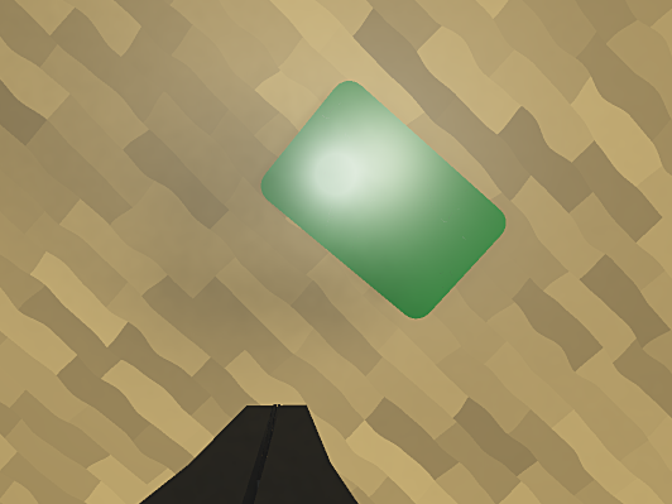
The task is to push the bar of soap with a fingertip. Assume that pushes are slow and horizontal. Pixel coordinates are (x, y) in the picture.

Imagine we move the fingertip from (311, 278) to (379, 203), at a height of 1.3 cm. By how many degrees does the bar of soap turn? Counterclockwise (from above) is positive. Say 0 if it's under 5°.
0
